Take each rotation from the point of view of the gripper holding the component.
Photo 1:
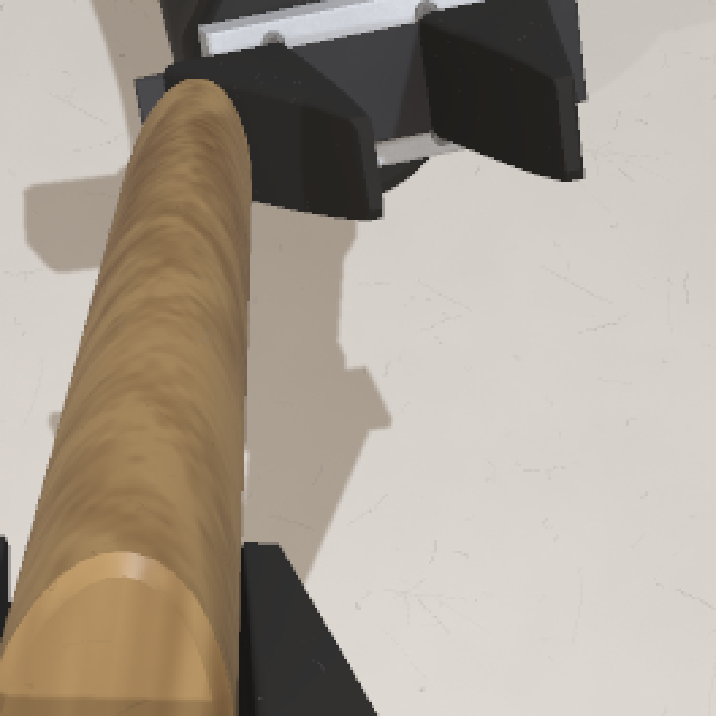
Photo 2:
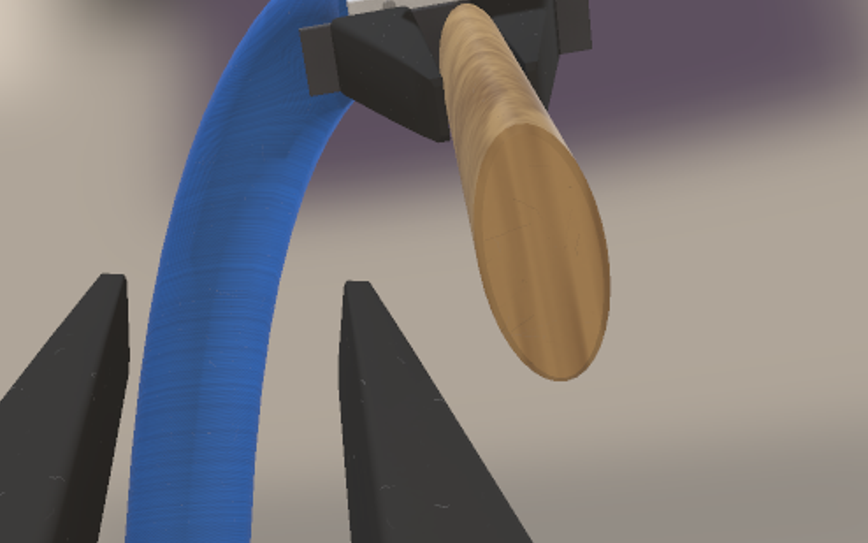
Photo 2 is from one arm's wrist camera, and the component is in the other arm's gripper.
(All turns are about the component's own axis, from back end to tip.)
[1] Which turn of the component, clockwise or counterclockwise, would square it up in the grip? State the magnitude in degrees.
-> Counterclockwise, 5°
